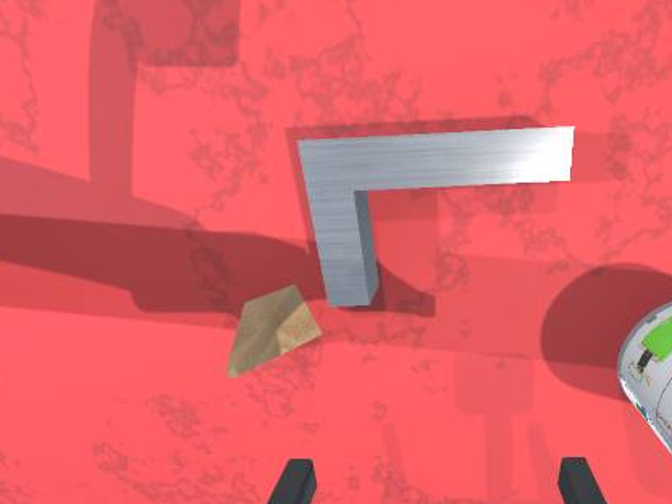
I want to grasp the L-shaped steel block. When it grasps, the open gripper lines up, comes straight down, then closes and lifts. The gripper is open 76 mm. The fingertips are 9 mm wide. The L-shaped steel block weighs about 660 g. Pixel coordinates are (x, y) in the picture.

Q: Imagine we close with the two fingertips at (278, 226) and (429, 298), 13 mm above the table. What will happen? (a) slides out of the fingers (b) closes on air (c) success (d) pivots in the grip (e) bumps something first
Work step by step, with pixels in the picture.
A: Way in: clear.
The fingers overlap it by 18 mm from their tips.
Width at the pads: 26 mm
Once gripped, the pads press on it about 15° from head-on.
Weight: about 660 g
Center of mass: (407, 188), 42 mm horizontally from the middle of where it's gripped
That's more twist than the pads can resist.
Answer: d
